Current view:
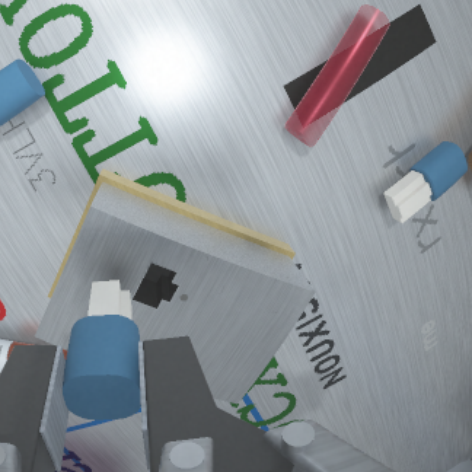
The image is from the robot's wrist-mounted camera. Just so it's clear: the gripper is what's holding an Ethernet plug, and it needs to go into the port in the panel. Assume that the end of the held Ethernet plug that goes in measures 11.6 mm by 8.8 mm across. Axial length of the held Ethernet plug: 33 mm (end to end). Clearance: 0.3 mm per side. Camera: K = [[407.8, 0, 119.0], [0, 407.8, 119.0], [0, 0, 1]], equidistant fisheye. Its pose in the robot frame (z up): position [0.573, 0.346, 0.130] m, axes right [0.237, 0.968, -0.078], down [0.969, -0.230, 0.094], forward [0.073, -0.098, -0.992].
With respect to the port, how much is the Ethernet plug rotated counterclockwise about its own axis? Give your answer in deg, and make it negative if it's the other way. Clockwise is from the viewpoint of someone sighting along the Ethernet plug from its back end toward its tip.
29
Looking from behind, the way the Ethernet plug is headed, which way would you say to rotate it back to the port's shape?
Clockwise.
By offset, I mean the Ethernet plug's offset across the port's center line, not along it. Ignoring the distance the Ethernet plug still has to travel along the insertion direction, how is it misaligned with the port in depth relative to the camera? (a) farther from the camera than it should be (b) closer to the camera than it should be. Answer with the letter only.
a
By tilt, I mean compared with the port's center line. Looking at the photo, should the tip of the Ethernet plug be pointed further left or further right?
It should be pointed further right.
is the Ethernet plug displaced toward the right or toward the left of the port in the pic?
toward the left
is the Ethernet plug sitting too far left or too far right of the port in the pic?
too far left
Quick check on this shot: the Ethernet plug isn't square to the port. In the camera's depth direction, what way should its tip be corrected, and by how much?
Away from the camera, 5°
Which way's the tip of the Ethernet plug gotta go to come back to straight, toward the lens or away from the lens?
Away
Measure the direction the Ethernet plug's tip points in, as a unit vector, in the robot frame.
[-0.10, -0.04, -0.99]
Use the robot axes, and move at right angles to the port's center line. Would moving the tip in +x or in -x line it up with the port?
+x
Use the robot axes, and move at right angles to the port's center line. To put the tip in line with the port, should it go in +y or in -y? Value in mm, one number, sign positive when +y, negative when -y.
11
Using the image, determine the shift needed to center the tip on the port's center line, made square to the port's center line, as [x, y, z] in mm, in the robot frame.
[2.1, 11.2, 0.0]
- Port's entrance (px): (154, 286)
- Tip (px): (108, 299)
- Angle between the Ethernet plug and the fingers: 1°
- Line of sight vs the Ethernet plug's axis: 36°
